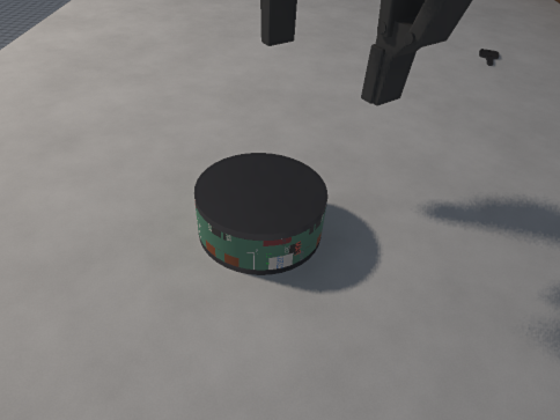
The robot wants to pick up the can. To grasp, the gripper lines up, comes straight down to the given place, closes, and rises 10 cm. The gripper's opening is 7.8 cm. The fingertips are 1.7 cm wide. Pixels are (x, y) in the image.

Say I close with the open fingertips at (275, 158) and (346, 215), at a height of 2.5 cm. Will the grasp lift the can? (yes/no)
no
